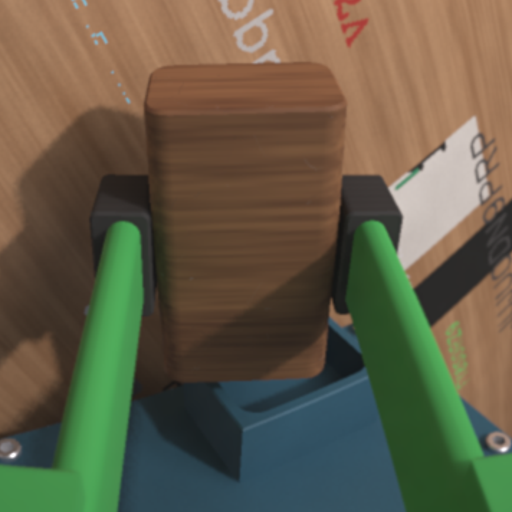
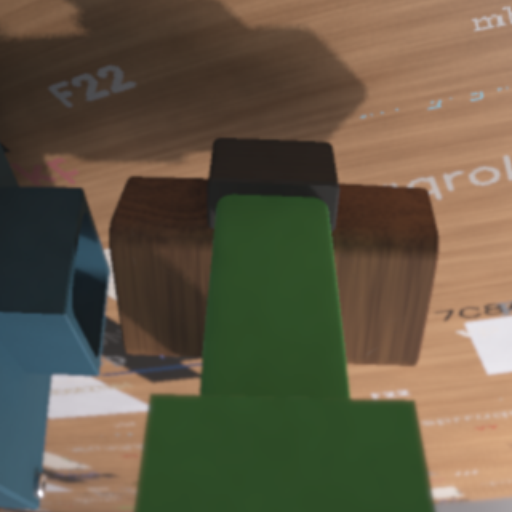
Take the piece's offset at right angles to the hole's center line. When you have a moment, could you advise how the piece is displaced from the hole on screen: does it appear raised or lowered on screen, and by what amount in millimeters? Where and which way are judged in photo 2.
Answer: Raised, 4.8 mm

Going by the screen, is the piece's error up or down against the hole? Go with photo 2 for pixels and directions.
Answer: The error is up on the screen.

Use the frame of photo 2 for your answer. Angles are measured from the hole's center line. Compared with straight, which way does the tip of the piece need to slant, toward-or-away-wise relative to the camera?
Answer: Toward the camera

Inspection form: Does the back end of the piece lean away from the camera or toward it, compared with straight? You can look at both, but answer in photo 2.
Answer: The back end leans 4° toward the camera.

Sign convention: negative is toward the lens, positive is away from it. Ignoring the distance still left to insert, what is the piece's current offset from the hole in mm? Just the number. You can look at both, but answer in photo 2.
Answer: -9.9
